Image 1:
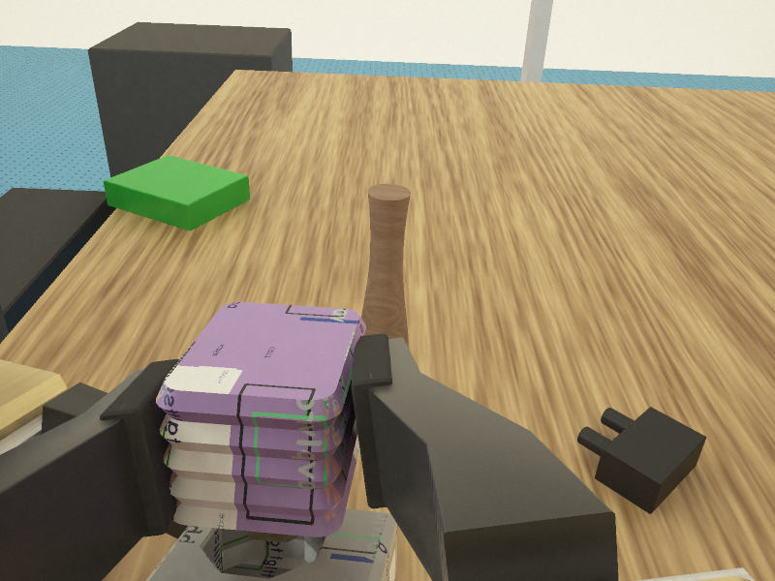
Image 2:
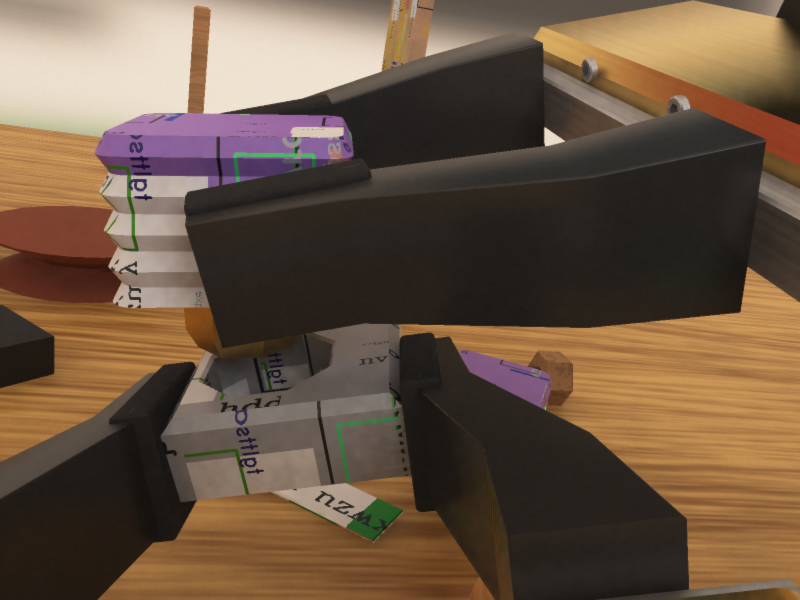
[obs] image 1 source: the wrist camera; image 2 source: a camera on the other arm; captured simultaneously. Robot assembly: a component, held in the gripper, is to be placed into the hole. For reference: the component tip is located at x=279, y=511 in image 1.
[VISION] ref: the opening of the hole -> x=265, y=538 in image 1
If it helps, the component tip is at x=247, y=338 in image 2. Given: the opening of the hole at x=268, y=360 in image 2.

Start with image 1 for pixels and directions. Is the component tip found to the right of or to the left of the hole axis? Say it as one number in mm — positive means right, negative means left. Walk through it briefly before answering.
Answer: Tip at x=279, y=511, hole at x=265, y=538
Gap along the axis ≈ 4.3 mm
Pushed straight in, it lands at x=280, y=529
Its miss has a component of 14.7 px right
Scale that way ≈ 4.66 px/mm
Offset = 14.7 / 4.66 = 3.2 mm
=> 3.2

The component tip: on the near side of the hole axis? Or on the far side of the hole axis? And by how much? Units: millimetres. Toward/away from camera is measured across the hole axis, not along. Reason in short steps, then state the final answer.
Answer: Image 1: tip at x=279, y=511, hole at x=265, y=538
Image 2: tip at x=247, y=338, hole at x=268, y=360
Let g be the gap along the axis, d the offset away from image 1's camera, and s the offset to the right in image 1
s ≈ 3.2 mm
In image 1 it looks 5.1 mm out along the axis: 0.83 g + 0.55 d - 0.01 s = 5.1
In image 2 it looks -3.1 mm across the axis (right is positive): -1.0 d - 0.09 s = -3.1
Solving: g = 4.3 mm, d = 2.8 mm
=> Far side, 2.8 mm

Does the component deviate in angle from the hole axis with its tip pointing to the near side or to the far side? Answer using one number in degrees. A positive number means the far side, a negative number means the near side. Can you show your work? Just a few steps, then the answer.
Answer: If it were straight, the component would be seen about 58° from end-on
It's seen about 49° from end-on
Its back end leans 58 - 49 = 9° to the near side, so its tip points to the far side
=> 9

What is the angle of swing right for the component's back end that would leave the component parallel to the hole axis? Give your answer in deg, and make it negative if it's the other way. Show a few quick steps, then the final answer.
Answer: Tip at x=279, y=511
30 mm back along its center line: x=273, y=394
If it were straight, that would be at x=275, y=383
The difference has a component of 2.4 px left
At about 4.94 px/mm, that's 2.4 / 4.94 = 0.5 mm
Its back end leans asin(0.5 / 30) = 1° that way, so its tip points right
=> 1

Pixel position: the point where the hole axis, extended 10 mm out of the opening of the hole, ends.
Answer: x=264, y=496

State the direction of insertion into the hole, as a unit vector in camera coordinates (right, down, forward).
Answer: [-0.01, 0.97, 0.24]

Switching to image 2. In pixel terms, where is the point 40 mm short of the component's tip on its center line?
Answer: x=236, y=131

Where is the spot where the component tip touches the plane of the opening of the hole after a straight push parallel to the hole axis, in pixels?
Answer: x=252, y=357

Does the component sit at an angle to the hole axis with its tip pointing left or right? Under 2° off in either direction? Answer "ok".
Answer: Left

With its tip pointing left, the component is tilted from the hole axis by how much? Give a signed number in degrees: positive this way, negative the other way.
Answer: 9
